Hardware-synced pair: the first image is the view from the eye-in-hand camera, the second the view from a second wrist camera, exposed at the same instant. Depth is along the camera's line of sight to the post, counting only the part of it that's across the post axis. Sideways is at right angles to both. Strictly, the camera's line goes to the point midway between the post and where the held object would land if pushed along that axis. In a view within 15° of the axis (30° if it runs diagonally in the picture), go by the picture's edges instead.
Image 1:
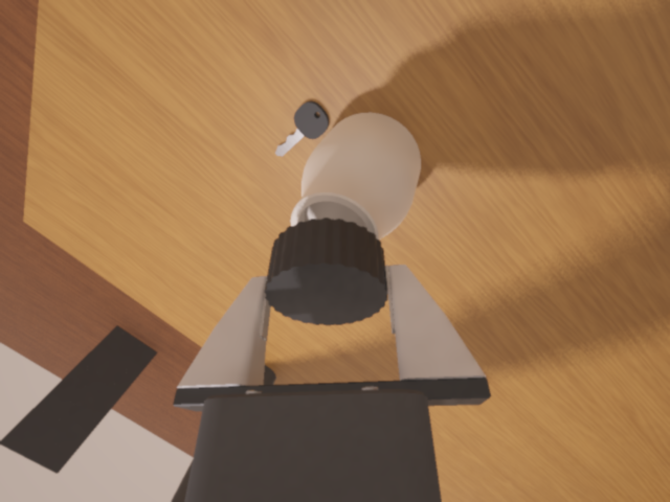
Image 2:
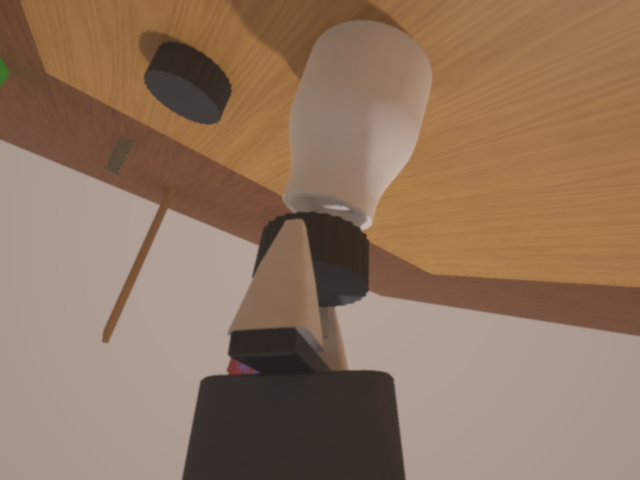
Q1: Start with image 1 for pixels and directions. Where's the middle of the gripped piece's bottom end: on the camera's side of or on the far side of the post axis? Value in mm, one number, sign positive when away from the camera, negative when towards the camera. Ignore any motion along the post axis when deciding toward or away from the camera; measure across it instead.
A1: -1.1
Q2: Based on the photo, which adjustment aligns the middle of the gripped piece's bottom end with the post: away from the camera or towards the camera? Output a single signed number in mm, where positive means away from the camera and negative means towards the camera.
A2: +1.1
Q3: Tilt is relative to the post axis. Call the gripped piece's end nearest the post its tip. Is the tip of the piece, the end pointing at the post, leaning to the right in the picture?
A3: No
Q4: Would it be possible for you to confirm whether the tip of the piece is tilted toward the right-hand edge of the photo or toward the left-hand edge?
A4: It is tilted toward the left-hand edge.
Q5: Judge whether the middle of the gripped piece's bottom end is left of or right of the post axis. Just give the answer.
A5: right
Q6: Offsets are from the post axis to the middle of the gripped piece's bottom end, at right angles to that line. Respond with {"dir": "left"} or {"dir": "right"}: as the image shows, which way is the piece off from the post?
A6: {"dir": "right"}
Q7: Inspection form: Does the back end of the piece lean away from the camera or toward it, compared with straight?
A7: The back end leans 6° away from the camera.
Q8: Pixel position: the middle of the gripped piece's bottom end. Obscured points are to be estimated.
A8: (327, 256)
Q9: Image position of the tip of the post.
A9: (332, 234)
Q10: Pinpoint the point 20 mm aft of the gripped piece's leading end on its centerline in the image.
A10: (326, 295)
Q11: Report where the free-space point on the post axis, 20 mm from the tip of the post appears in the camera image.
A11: (318, 260)
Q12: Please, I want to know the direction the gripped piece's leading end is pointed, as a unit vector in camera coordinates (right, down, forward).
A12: [0.02, -0.79, 0.61]
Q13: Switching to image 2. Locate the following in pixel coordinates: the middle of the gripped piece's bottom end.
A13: (315, 243)
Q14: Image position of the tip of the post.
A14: (326, 213)
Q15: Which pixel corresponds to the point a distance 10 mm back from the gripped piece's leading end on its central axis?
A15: (313, 262)
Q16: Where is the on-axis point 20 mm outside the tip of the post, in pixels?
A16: (313, 252)
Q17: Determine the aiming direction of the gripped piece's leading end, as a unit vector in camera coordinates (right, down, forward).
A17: [0.10, -0.85, 0.52]
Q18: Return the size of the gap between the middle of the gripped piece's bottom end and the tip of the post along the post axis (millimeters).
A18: 16.1 mm
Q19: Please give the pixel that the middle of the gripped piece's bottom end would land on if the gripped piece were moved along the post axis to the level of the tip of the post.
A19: (325, 211)
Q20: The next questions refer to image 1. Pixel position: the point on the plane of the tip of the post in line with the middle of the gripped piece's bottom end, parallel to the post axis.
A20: (338, 235)
